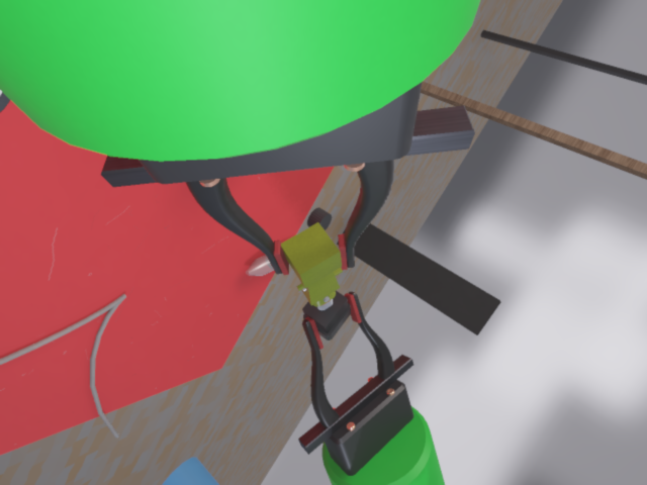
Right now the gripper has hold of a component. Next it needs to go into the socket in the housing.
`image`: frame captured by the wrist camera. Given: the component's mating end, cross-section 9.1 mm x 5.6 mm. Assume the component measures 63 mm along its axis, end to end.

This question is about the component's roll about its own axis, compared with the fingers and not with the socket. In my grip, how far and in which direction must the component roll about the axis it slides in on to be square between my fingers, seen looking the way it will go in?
28.8° clockwise
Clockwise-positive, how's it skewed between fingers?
-28.8°
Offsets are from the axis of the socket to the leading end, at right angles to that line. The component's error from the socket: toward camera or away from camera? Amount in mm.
Toward camera, 2.0 mm.
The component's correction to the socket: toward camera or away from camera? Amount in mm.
Away from camera, 2.0 mm.
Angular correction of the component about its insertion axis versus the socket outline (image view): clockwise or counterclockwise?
counterclockwise
